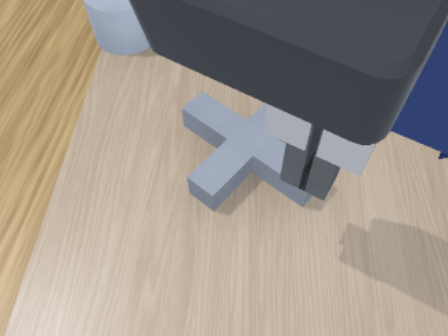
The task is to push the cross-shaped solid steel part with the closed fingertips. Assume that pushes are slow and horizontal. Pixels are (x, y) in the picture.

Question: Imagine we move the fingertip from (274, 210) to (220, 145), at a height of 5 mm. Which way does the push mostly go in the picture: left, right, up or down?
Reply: up

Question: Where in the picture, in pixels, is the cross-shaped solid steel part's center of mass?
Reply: (249, 146)

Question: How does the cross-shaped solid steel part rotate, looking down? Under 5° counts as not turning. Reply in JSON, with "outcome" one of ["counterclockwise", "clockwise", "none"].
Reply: {"outcome": "clockwise"}
